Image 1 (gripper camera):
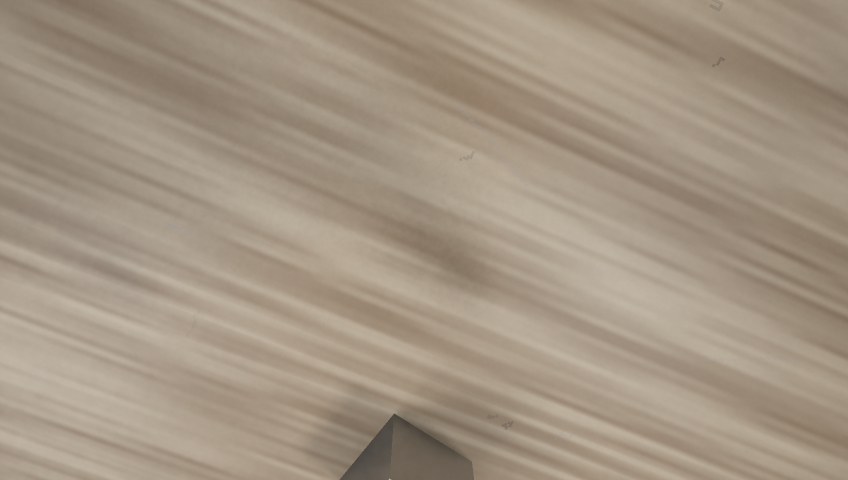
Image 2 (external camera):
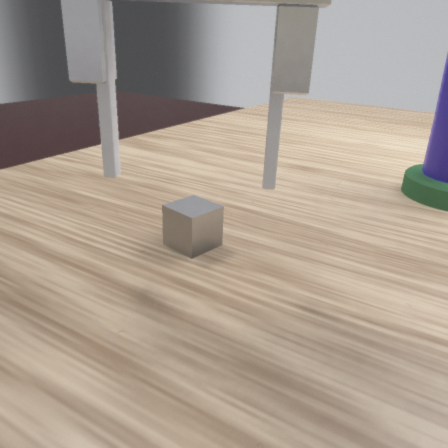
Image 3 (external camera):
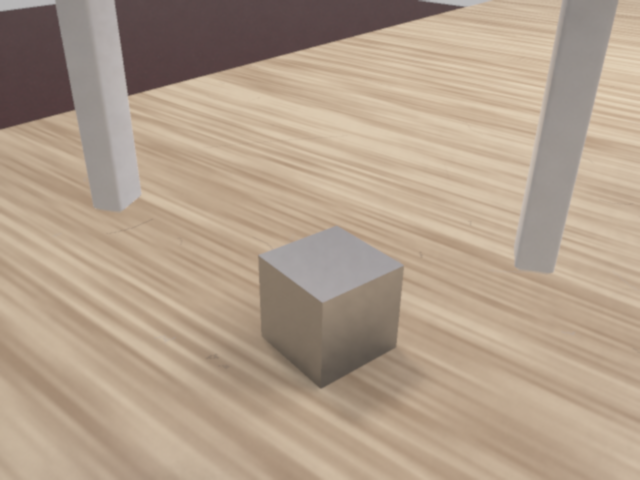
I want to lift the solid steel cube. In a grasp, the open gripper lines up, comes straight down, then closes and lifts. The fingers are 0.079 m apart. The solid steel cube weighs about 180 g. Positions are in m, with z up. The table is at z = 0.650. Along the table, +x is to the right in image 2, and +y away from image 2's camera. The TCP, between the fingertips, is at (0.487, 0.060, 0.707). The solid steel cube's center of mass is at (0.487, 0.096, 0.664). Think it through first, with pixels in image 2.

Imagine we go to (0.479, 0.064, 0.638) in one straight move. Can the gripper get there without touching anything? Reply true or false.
Path of the gripper's tip: (189, 181) to (176, 284)
Height above the table: 0.057 m to -0.012 m
After 0.058 m, a finger hits the table at (111, 265).
Answer: false
